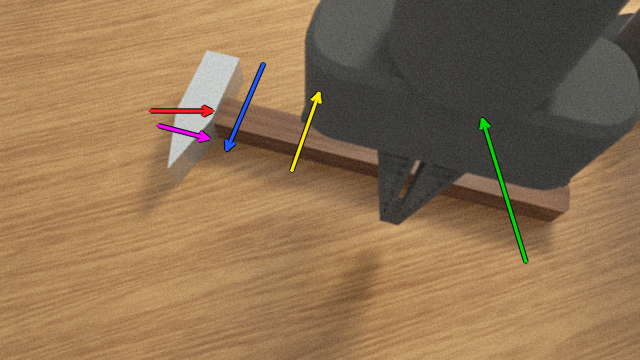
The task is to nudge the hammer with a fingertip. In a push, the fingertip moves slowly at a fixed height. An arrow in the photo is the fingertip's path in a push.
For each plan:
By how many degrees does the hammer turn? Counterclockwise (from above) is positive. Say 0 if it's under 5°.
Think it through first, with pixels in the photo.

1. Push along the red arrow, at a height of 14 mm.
Center of mass: [230, 114]
Path: [151, 110] to [211, 111]
Looking along the push, its line passes 1 mm left of the center of mass.
That leaves almost no lever to turn it.
Answer: 0
